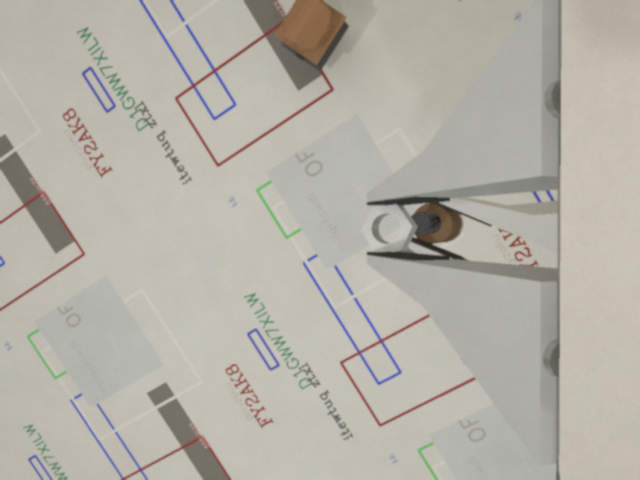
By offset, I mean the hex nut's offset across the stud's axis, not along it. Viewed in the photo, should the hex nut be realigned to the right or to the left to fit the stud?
Right
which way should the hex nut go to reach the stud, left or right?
right
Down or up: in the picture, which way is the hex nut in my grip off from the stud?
down
